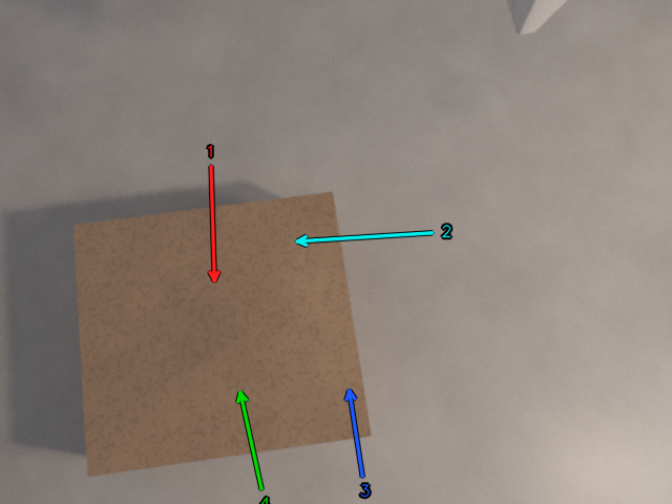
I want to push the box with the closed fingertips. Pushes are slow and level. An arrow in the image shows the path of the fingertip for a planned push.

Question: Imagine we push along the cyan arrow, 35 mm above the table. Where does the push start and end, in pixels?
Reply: From (432, 232) to (297, 241)

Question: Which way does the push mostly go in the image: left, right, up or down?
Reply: left

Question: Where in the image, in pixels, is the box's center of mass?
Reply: (223, 331)

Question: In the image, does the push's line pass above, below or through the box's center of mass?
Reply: Above it

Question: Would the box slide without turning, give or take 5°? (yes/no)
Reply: no
